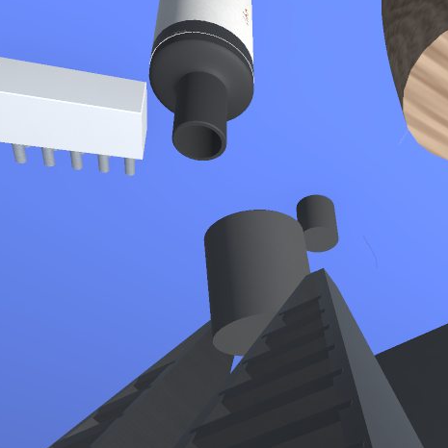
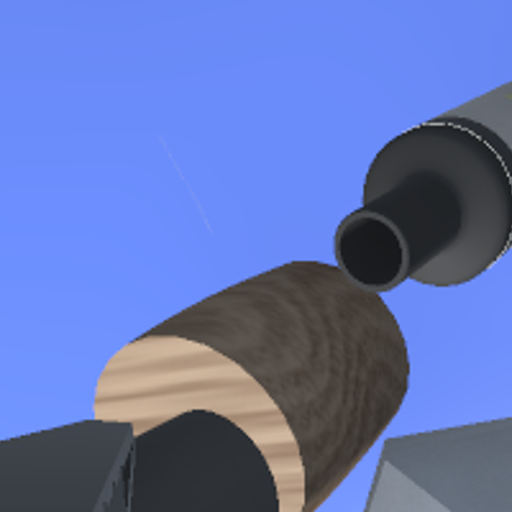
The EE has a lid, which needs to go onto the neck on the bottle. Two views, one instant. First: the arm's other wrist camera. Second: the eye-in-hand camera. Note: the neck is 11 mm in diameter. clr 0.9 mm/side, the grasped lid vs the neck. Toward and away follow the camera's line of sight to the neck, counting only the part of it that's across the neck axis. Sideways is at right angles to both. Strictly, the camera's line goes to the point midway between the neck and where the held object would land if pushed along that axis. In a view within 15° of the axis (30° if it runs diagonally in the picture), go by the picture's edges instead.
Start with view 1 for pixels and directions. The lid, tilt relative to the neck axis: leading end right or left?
left

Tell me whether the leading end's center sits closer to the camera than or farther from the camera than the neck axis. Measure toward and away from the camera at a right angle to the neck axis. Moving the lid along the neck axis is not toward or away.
closer

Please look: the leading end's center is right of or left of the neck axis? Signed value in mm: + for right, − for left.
10

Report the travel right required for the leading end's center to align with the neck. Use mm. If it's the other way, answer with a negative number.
-10

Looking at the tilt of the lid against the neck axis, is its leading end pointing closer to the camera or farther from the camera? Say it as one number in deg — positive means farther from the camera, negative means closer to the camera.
-8
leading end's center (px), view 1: (254, 236)
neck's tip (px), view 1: (199, 142)
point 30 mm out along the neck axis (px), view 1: (193, 246)
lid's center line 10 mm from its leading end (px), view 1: (261, 286)
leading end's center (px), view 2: (221, 480)
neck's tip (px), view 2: (370, 252)
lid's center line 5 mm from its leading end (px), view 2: (188, 499)
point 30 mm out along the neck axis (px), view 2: (245, 335)
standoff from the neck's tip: 36 mm
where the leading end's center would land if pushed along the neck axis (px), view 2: (368, 354)
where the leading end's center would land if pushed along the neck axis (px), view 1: (251, 108)
